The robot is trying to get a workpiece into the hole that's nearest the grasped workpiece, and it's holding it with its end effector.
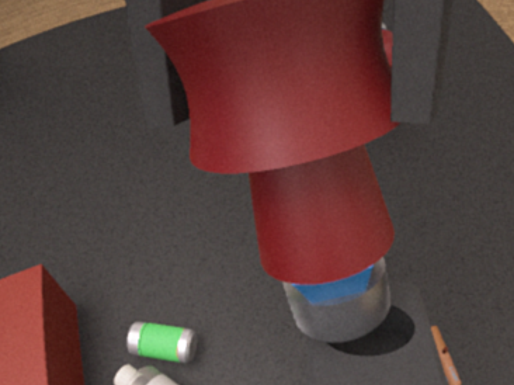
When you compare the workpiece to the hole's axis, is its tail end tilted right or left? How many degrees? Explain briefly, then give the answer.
Tip at (342, 309)
50 mm back along its center line: (305, 155)
If it were straight, that would be at (337, 142)
The difference has a component of 30.5 px left
At about 4.15 px/mm, that's 30.5 / 4.15 = 7.3 mm
Its tail end leans asin(7.3 / 50) = 8° that way, so its tip points right
Answer: Left, 8 degrees

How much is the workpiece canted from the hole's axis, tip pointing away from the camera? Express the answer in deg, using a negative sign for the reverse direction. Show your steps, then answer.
If it were straight, the workpiece would be seen about 57° from end-on
It's seen about 49° from end-on
Its tail end leans 57 - 49 = 8° towards the camera, so its tip points away from the camera
Answer: 8

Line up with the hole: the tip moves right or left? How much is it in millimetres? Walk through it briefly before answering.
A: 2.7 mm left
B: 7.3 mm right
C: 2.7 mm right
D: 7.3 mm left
Tip at (342, 309), hole at (367, 326)
Gap along the axis ≈ 7.3 mm
Pushed straight in, it lands at (343, 329)
Its miss has a component of 23.8 px left
Scale that way ≈ 3.27 px/mm
Offset = 23.8 / 3.27 = 7.3 mm
Answer: B
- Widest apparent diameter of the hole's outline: 95 px
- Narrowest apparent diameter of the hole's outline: 55 px
